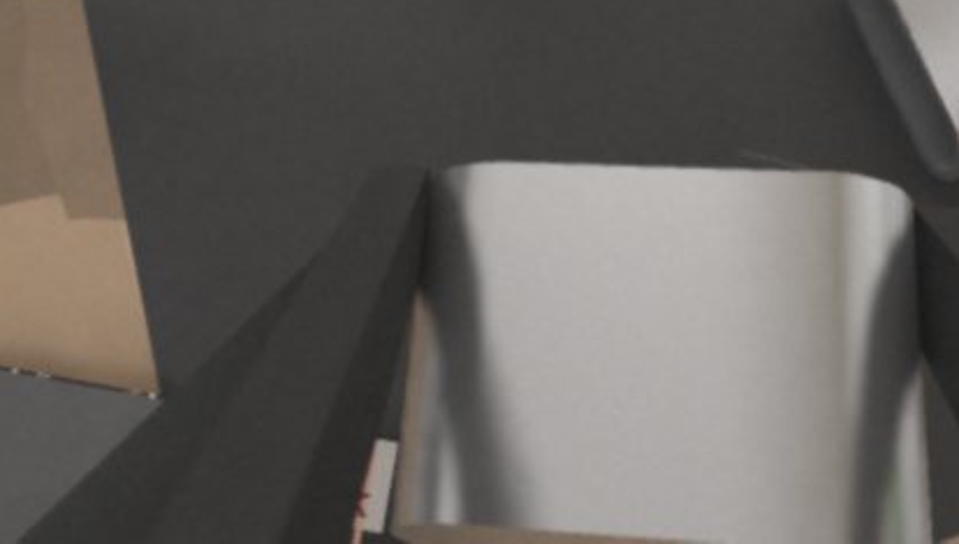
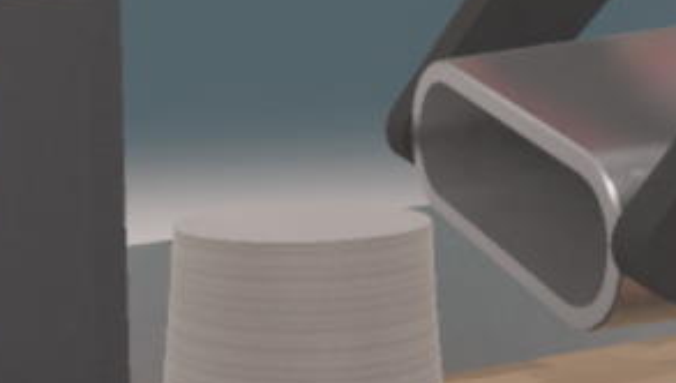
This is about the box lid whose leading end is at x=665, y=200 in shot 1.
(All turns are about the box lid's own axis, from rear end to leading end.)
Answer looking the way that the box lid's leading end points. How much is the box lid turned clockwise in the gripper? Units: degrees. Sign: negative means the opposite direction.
-7
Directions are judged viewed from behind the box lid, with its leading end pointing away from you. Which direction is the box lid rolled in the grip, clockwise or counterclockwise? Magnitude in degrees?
counterclockwise, 7°
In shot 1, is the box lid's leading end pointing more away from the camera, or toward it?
away
